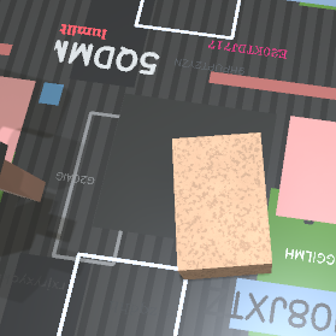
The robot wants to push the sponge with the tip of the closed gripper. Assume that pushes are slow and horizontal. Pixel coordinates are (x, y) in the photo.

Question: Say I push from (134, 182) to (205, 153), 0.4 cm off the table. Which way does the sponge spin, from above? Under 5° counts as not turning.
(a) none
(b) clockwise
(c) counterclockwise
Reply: b
